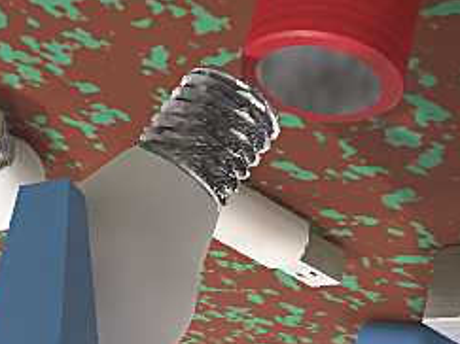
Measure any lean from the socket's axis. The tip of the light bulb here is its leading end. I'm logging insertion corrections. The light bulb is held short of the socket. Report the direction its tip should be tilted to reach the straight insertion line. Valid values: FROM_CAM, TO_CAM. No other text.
FROM_CAM
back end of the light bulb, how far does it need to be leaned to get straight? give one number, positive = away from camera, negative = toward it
-2°
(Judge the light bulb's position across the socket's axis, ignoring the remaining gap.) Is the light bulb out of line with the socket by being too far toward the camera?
No
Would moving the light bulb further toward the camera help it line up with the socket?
Yes
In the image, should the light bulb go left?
No
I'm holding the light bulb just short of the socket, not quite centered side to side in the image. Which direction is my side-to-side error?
Leftward.
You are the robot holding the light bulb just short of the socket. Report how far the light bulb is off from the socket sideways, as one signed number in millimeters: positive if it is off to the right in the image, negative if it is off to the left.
-7.8 mm
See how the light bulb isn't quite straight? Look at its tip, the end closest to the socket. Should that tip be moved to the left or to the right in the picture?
Left
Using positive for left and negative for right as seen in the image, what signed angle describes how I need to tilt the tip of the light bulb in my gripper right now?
19°
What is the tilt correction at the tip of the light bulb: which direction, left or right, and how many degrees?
Left, 19°
